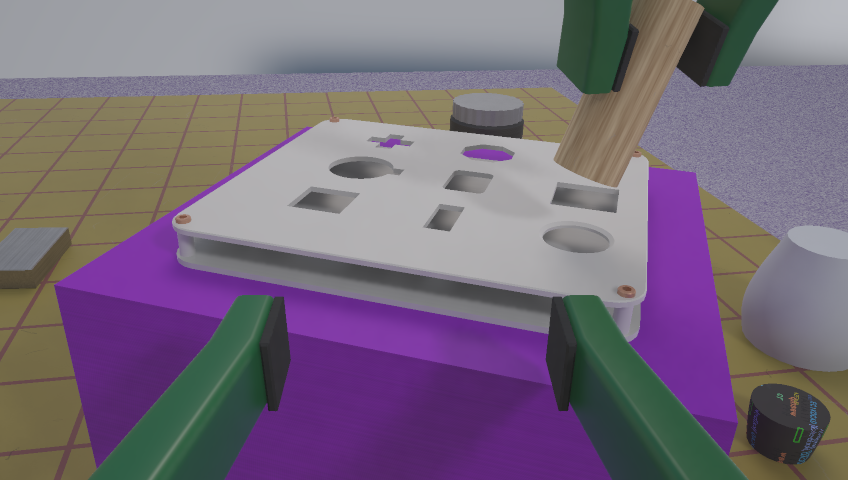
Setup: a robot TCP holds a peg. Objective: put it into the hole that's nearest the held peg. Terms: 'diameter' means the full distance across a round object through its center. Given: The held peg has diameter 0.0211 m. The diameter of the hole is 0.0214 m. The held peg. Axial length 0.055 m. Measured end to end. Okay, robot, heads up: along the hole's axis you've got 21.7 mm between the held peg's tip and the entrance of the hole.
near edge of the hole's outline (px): (574, 250)
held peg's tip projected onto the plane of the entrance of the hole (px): (576, 236)
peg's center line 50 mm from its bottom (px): (660, 12)
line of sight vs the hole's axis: 65 degrees
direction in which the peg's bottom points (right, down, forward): [-0.36, 0.88, 0.30]
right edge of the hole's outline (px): (610, 240)

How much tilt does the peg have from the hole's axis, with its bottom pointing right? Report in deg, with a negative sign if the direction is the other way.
-17

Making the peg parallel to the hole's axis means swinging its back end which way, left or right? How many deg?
left, 17 degrees
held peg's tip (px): (585, 172)

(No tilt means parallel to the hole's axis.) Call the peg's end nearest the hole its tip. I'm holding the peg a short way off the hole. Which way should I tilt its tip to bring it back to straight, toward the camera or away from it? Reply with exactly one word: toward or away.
away

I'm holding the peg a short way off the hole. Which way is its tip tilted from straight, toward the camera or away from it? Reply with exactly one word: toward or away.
toward

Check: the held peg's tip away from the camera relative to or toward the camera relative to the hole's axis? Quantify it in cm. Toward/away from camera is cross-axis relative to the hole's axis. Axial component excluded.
0.0 cm
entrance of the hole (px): (576, 236)
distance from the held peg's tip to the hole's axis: 0.0 cm
